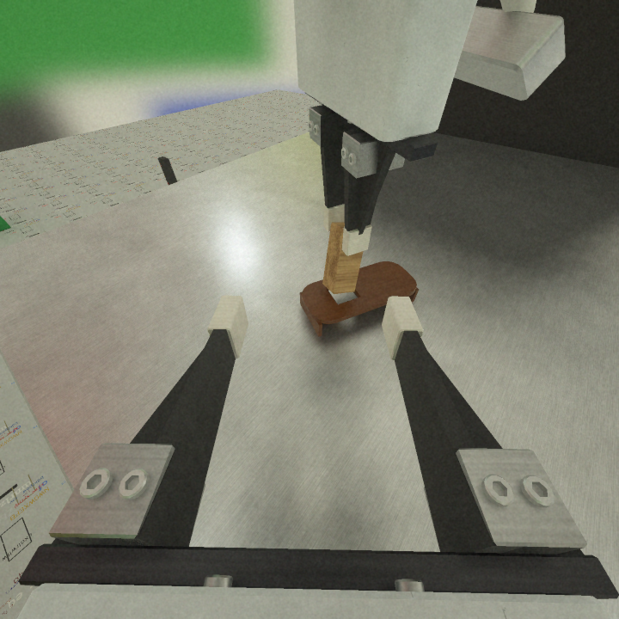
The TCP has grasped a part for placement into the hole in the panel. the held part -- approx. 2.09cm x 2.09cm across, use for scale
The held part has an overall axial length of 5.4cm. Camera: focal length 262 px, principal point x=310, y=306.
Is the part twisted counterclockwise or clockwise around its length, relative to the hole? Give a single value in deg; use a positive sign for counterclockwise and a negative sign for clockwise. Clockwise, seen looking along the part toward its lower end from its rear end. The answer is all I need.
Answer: -1
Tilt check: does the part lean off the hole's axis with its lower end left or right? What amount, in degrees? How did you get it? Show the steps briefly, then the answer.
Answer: Lower end at x=338, y=287
30 mm back along its center line: x=344, y=255
If it were straight, that would be at x=341, y=260
The difference has a component of 2.3 px right
At about 1.24 px/mm, that's 2.3 / 1.24 = 1.9 mm
Its rear end leans asin(1.9 / 30) = 4° that way, so its lower end points left
=> 4 degrees left
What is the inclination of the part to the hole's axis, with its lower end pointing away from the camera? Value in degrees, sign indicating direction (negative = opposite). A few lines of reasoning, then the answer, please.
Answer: If it were straight, the part would be seen about 46° from end-on
It's seen about 65° from end-on
Its rear end leans 65 - 46 = 19° farther from the camera, so its lower end points closer to the camera
=> -19
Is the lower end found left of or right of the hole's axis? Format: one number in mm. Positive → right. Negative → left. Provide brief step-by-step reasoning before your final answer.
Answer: Lower end at x=338, y=287, hole at x=343, y=291
Gap along the axis ≈ 5.0 mm
Pushed straight in, it lands at x=337, y=291
Its miss has a component of 5.2 px left
Scale that way ≈ 1.12 px/mm
Offset = 5.2 / 1.12 = 4.6 mm
=> -4.6
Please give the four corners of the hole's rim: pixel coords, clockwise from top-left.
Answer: x=327, y=287, x=347, y=281, x=359, y=296, x=338, y=303
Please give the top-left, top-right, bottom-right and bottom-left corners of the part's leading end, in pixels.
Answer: x=322, y=283, x=342, y=281, x=354, y=291, x=333, y=294
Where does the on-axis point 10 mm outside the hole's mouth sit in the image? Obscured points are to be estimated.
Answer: x=344, y=283
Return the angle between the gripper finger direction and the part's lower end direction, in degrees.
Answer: 23
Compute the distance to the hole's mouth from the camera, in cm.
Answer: 23.7 cm
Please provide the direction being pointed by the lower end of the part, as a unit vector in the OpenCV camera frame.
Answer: [-0.11, 0.86, 0.50]
